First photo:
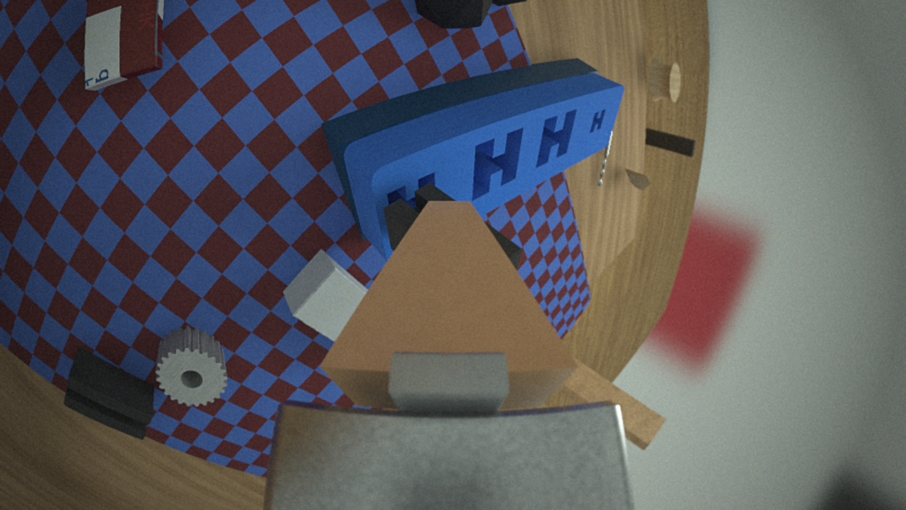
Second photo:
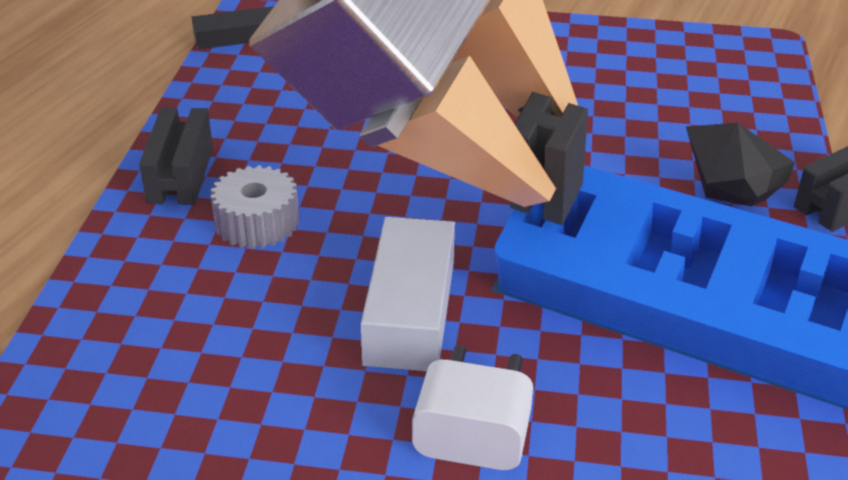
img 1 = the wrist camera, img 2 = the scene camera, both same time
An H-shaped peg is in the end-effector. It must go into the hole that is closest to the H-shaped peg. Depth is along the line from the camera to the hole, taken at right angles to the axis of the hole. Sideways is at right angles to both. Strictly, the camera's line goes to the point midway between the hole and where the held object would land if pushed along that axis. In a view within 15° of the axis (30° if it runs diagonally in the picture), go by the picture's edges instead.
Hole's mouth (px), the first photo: (413, 204)
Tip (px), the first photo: (408, 215)
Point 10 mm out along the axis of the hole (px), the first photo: (429, 218)
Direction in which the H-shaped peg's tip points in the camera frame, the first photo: [-0.67, -0.57, 0.47]
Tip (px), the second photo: (546, 197)
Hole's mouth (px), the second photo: (559, 208)
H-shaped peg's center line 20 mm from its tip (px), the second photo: (547, 162)
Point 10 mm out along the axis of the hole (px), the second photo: (558, 191)
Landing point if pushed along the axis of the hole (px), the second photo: (547, 204)
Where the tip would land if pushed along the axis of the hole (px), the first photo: (402, 209)
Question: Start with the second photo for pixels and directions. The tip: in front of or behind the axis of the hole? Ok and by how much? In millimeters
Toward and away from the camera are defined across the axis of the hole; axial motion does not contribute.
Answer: Behind, 2.3 mm
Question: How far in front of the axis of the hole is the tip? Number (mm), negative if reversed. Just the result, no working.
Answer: -2.3
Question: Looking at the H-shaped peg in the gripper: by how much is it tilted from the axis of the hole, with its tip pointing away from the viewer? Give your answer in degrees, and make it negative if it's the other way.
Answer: 2
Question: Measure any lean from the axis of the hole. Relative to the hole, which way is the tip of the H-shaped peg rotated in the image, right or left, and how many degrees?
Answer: Left, 3 degrees
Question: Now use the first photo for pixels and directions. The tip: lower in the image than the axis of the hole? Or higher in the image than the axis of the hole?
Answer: Lower
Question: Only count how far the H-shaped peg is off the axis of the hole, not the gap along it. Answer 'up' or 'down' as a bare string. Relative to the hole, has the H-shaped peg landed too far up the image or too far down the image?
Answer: down
